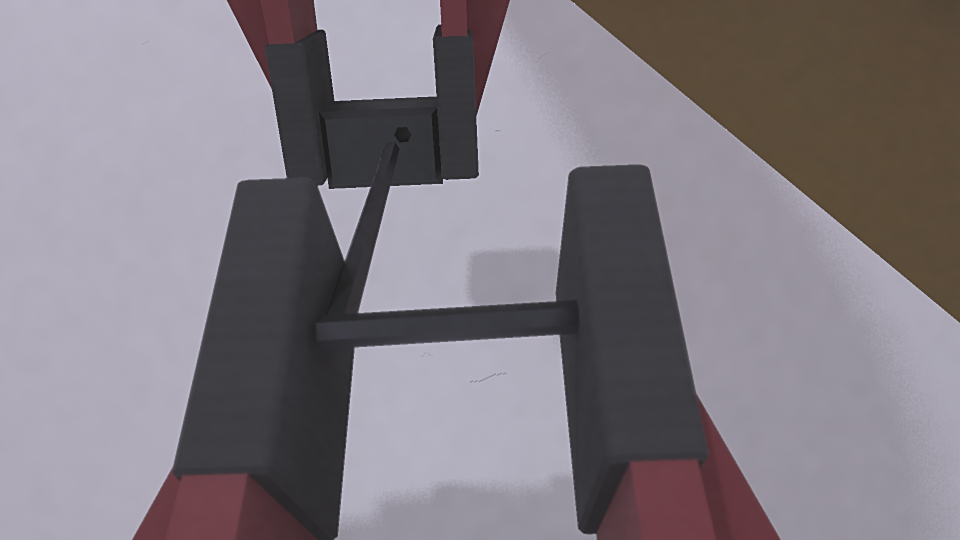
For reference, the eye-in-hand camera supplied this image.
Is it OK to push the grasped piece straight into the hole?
Not yet. Move the grasped piece 1.4 mm right and 0.5 mm toward the top of the picture. Then guide it straight in.
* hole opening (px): [402, 135]
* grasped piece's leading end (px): [391, 148]
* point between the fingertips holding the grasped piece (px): [450, 242]
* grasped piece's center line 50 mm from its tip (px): [369, 222]
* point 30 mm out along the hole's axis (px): [390, 166]
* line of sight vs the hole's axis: 12.4°
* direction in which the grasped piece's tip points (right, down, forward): [-0.05, -0.38, 0.92]
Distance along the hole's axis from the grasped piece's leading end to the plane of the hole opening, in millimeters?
Hard to tell from nearly end-on: roughly 10 to 27 mm. A side view would settle it.
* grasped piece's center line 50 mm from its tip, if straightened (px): [359, 223]
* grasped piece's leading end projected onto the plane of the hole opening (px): [396, 137]
